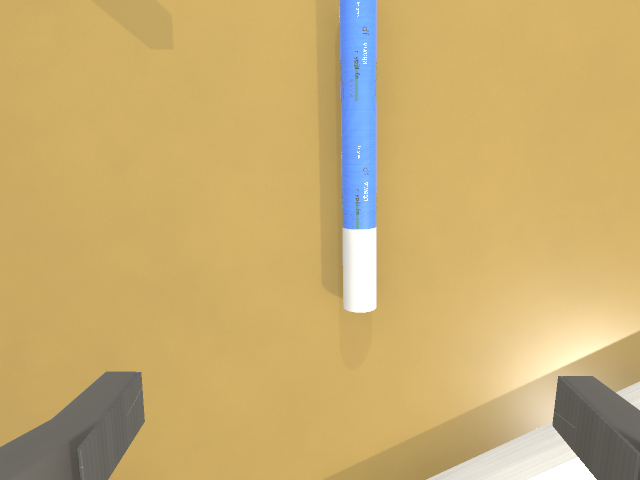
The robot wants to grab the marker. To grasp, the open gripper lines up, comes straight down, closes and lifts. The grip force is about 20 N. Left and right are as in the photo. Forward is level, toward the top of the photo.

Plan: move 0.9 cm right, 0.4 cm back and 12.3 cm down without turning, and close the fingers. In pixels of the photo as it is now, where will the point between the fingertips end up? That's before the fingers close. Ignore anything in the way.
[352, 274]

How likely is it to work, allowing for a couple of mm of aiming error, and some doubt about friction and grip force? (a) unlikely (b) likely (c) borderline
b

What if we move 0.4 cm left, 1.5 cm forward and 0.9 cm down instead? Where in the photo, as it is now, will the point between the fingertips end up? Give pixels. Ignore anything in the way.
[331, 324]

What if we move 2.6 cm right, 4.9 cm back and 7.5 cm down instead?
[400, 413]

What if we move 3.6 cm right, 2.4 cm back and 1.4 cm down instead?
[477, 450]
